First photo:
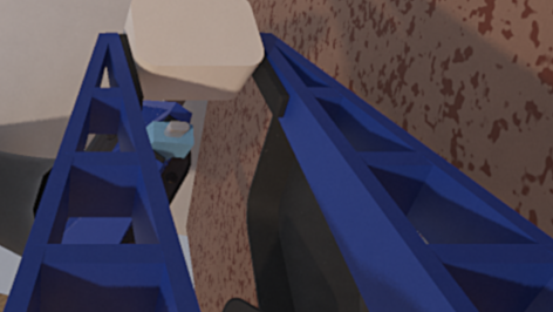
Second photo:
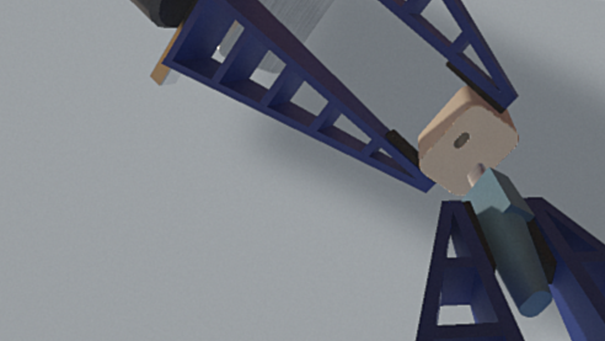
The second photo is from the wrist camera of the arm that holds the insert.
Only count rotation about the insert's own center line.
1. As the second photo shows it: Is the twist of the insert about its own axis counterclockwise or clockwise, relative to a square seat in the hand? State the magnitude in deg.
clockwise, 31°

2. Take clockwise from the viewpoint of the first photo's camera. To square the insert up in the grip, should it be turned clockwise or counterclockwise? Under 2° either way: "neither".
clockwise

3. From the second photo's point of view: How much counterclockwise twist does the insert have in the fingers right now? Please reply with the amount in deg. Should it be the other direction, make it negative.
-31
